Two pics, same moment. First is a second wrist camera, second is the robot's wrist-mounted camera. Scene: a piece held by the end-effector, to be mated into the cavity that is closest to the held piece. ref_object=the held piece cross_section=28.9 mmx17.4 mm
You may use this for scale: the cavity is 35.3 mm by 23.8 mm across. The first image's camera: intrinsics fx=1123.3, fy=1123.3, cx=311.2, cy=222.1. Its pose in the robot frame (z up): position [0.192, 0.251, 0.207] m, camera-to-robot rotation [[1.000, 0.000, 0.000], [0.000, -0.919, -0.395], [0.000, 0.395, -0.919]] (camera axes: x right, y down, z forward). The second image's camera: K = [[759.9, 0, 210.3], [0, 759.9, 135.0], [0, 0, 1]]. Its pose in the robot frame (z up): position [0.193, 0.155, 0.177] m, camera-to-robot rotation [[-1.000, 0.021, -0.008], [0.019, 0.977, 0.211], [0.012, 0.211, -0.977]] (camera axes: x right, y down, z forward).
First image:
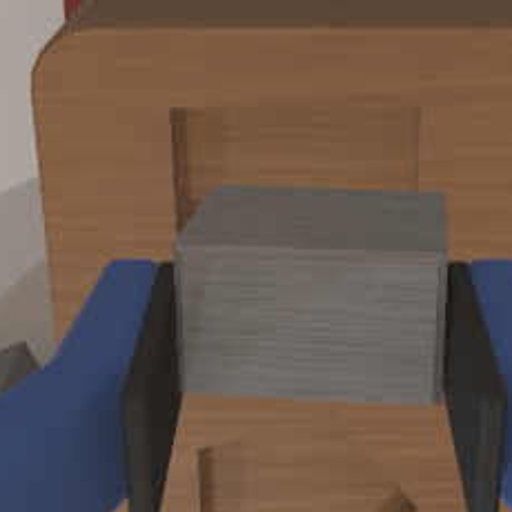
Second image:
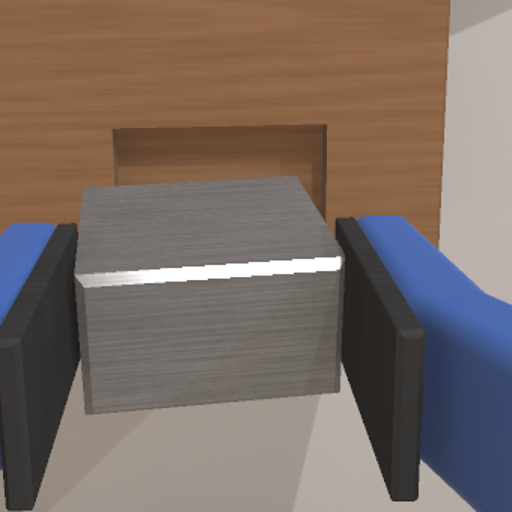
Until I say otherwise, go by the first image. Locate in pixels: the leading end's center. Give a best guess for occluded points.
(329, 251)

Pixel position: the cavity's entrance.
(295, 186)

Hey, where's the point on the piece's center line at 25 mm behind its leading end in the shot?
(308, 325)

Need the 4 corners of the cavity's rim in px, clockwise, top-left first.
(170, 108), (420, 108), (414, 261), (178, 261)

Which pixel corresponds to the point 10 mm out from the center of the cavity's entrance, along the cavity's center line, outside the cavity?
(294, 213)

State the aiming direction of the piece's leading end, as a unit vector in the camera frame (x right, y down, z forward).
[0.11, -0.29, 0.95]

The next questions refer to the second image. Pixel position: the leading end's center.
(191, 236)

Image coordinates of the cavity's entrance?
(220, 195)

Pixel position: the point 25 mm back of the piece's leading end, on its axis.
(214, 337)

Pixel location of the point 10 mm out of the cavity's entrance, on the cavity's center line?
(222, 214)

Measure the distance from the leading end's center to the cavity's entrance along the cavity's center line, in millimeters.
21.2 mm

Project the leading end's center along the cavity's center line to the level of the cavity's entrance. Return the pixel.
(193, 193)

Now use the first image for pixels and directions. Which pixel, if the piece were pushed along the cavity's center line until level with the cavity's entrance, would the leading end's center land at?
(327, 190)

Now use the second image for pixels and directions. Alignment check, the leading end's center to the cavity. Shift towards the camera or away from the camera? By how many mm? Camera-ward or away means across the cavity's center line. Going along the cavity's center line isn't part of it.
away, 0.6 mm

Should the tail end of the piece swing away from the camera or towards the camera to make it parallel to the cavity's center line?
towards

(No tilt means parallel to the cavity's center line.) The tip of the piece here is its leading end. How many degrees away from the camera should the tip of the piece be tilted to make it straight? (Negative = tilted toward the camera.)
6°

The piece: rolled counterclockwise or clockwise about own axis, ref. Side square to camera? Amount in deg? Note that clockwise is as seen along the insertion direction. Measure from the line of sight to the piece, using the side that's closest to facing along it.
clockwise, 10°

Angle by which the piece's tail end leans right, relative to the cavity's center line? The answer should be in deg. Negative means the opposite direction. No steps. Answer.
6

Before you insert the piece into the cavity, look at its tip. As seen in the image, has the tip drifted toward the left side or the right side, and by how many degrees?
The left side, 6 degrees

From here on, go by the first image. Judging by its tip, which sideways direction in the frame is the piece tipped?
Right
